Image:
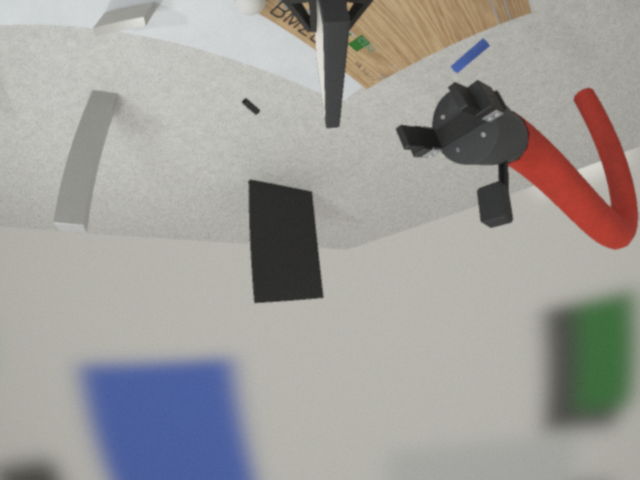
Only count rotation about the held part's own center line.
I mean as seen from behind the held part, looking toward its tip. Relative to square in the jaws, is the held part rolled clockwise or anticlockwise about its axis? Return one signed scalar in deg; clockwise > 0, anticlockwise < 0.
-7

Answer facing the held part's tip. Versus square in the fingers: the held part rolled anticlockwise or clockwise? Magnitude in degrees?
clockwise, 7°
